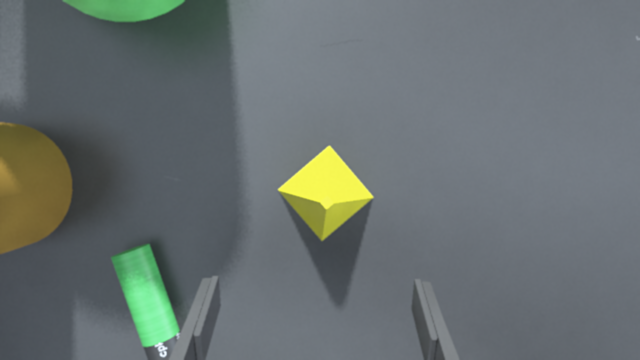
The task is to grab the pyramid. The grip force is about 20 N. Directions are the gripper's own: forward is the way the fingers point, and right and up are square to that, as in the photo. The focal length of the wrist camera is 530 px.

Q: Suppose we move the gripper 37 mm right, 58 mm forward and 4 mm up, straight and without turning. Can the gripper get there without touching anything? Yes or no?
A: No

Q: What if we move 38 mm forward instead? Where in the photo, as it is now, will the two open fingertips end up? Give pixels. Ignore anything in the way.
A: (238, 227) and (396, 230)

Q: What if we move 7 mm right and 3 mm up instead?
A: (243, 283) and (436, 286)

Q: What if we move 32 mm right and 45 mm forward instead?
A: (327, 220) and (479, 223)

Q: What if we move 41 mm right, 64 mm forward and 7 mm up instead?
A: (350, 183) and (491, 185)

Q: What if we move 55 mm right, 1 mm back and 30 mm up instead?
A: (417, 205) and (627, 208)
